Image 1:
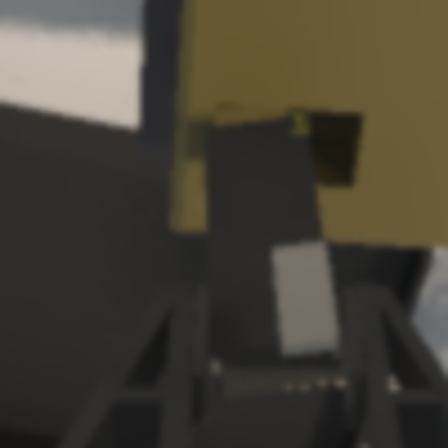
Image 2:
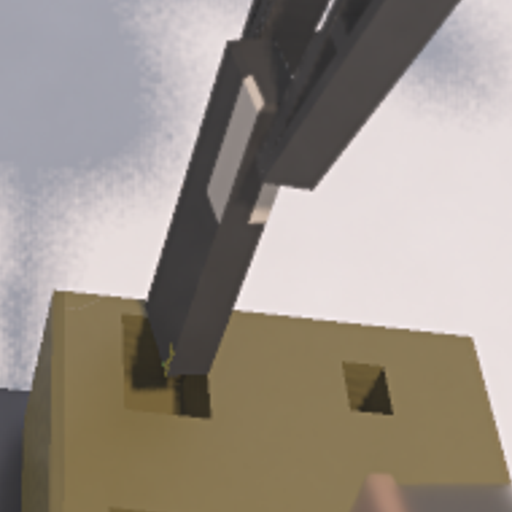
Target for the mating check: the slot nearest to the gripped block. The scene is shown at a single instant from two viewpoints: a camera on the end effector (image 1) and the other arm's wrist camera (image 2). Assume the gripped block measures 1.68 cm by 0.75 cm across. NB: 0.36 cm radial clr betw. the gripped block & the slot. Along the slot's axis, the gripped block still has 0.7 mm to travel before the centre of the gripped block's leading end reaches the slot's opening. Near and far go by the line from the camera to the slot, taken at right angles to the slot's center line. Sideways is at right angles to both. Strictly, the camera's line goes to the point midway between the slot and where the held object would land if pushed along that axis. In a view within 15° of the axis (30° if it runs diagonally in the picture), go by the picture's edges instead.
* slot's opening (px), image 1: [287, 146]
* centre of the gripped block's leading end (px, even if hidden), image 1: [256, 137]
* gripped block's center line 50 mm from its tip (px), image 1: [274, 330]
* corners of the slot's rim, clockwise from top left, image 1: [217, 101], [365, 113], [354, 189], [211, 178]
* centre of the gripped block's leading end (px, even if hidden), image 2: [174, 342]
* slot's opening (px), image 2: [165, 364]
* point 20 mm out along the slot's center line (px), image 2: [192, 280]
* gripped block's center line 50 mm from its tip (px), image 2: [252, 118]
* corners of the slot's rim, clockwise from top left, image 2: [121, 313], [203, 322], [211, 419], [124, 409]
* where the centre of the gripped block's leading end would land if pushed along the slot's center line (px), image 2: [173, 345]
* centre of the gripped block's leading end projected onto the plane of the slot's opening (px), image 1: [256, 135]

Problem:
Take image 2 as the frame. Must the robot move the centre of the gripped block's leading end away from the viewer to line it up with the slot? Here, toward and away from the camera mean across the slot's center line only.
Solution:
no

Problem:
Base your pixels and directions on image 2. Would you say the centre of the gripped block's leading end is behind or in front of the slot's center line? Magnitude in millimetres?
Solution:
behind, 5 mm

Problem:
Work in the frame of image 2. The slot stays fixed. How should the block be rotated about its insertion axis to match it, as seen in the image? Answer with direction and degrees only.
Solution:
clockwise 12 degrees

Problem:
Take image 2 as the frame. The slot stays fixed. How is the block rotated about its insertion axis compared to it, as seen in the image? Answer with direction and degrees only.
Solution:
counterclockwise 12 degrees

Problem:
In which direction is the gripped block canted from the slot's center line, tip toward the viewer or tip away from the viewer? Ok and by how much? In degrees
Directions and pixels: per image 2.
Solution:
away, 3°

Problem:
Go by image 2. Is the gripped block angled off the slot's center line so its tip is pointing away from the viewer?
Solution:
yes

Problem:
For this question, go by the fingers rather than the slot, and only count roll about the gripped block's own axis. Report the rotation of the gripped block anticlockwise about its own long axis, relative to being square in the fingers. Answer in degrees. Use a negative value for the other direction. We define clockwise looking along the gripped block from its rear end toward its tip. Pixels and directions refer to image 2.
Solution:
8

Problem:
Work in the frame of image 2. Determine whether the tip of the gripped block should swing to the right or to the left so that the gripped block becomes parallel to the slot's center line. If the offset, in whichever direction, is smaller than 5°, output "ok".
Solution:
ok
